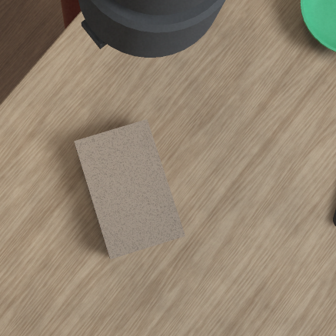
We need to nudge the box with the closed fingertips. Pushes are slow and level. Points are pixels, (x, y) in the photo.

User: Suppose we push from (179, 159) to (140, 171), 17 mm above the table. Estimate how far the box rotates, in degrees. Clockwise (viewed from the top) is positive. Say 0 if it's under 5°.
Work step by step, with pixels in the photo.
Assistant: In the photo, it goes mostly left.
The center of mass is at (127, 189).
The push's line passes above the center of mass.
Pushing left, above the center of mass, turns it counterclockwise.
Answer: -13
